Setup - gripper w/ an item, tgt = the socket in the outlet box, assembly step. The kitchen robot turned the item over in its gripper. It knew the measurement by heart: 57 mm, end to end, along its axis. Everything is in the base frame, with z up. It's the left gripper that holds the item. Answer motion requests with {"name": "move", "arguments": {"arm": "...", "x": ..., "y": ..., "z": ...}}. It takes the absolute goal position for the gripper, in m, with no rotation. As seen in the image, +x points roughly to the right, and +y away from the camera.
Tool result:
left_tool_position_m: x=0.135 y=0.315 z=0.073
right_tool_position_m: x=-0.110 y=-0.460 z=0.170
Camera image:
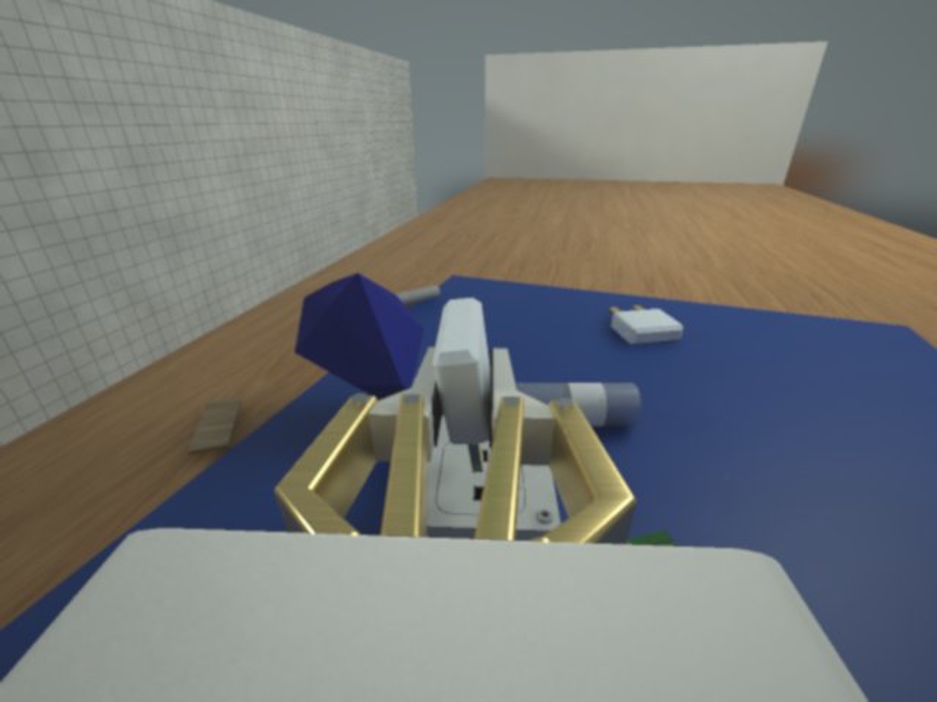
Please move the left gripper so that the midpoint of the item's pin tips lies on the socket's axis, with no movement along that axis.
{"name": "move", "arguments": {"arm": "left", "x": 0.136, "y": 0.316, "z": 0.073}}
